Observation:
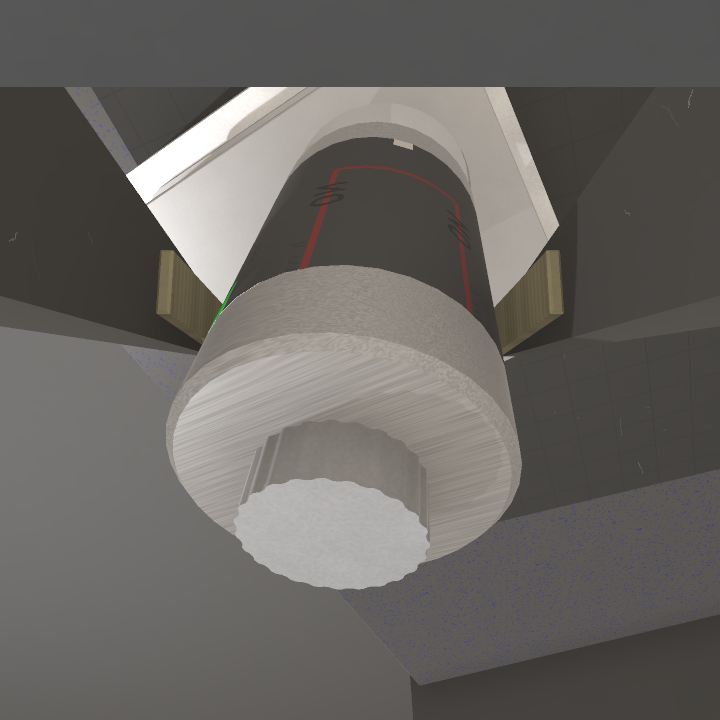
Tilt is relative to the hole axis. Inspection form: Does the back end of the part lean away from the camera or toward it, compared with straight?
The back end leans 5° away from the camera.
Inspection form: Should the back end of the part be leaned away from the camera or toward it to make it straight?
The back end should be leaned 5° toward the camera.
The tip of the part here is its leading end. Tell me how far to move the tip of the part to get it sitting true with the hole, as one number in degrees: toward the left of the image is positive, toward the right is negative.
6°
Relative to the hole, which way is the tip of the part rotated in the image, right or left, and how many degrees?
Right, 6 degrees
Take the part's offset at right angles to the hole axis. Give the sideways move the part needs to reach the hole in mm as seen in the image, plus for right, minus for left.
+2.4 mm
